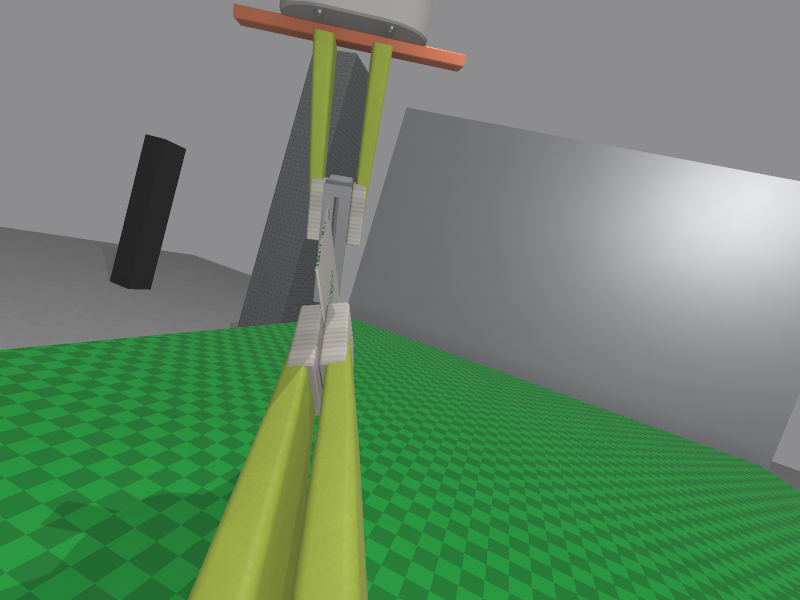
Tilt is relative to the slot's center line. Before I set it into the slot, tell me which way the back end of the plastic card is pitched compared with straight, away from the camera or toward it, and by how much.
Away from the camera by 4°
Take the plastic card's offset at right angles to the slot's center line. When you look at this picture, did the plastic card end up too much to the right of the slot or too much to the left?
right
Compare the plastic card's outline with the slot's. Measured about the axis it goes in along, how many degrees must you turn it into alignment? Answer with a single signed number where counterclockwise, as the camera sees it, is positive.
-12 degrees
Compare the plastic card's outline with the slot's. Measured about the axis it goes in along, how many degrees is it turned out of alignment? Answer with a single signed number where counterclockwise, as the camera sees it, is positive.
+12 degrees
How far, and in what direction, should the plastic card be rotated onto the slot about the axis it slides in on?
12 degrees clockwise
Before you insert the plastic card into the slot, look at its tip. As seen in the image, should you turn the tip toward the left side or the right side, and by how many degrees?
The right side, 2 degrees
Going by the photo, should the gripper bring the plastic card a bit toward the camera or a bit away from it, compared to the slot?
A bit toward the camera, 2.6 mm.
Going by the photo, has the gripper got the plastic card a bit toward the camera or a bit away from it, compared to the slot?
A bit away from the camera, 2.6 mm.
